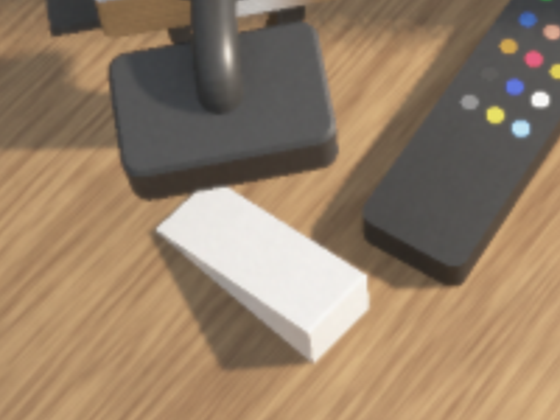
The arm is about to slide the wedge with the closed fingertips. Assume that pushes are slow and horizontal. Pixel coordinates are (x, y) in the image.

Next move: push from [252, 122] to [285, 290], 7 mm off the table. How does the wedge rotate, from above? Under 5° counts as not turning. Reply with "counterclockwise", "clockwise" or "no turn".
counterclockwise
